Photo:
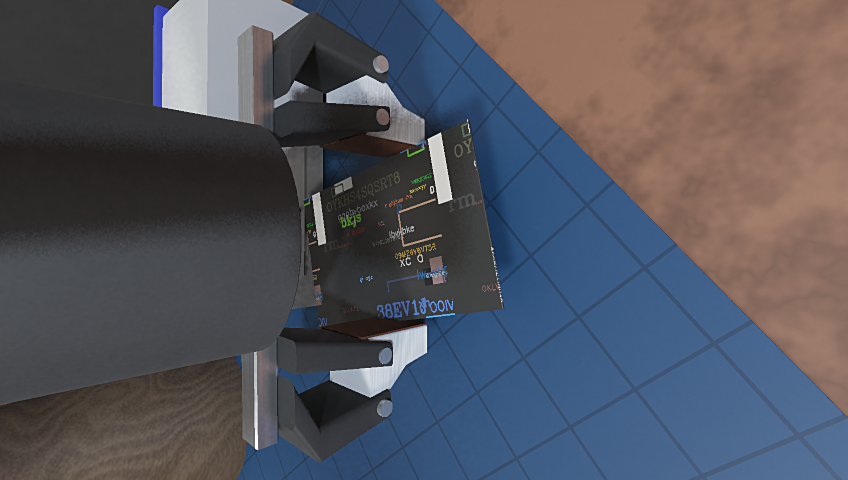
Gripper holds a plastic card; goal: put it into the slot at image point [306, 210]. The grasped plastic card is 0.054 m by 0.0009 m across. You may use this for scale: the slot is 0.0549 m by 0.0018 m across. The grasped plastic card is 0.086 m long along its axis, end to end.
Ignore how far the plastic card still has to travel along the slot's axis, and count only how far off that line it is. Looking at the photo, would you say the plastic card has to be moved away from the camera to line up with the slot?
Yes

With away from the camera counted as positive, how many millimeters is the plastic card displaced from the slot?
-2.7 mm

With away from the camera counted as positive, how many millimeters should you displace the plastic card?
2.7 mm

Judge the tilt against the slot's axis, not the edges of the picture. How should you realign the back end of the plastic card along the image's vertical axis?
Tilt it down

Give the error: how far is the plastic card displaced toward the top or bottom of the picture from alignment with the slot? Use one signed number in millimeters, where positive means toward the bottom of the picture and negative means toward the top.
+22.1 mm
